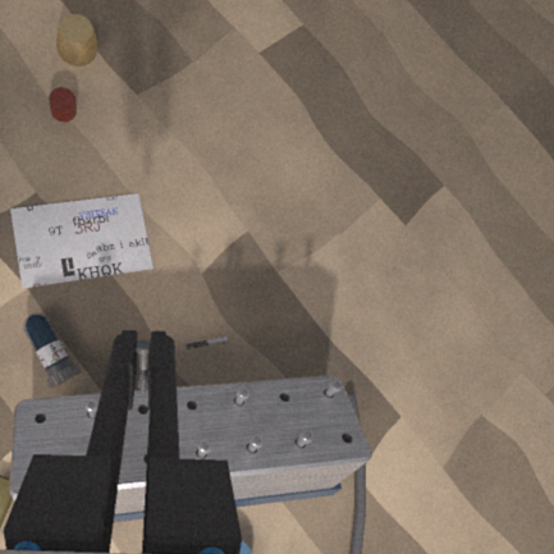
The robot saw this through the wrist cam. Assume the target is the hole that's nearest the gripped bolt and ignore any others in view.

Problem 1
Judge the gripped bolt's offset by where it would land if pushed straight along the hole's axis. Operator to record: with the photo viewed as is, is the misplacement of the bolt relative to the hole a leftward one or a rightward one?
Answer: Leftward

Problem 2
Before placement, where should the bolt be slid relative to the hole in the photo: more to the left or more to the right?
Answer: It should be slid more to the right.

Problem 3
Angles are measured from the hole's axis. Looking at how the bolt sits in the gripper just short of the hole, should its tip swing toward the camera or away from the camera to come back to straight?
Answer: Its tip should swing 9° away from the camera.

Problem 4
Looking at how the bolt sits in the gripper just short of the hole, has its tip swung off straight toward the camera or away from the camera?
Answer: Its tip has swung 9° toward the camera.

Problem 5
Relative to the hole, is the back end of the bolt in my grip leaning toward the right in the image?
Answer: No

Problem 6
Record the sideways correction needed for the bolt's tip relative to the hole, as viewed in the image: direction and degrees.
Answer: Left, 5°

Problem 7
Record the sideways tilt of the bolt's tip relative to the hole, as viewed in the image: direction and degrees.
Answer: Right, 5°

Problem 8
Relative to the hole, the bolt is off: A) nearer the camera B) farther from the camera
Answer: A

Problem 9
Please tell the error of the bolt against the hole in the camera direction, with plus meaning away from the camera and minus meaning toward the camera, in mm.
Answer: -5.8 mm
